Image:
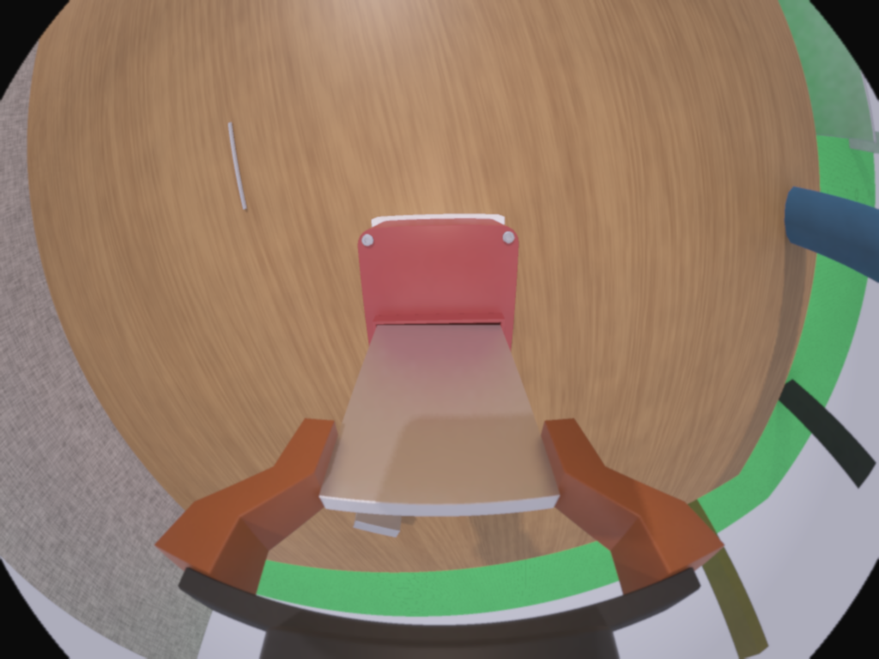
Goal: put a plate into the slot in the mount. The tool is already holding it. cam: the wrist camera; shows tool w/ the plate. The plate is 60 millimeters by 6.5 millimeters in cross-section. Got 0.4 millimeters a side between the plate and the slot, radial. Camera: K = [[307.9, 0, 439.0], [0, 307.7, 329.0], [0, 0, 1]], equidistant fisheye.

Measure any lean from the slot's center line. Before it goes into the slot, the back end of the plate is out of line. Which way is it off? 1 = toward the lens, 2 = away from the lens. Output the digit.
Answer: 2
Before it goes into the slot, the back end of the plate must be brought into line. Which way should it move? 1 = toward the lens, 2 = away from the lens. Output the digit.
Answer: 1
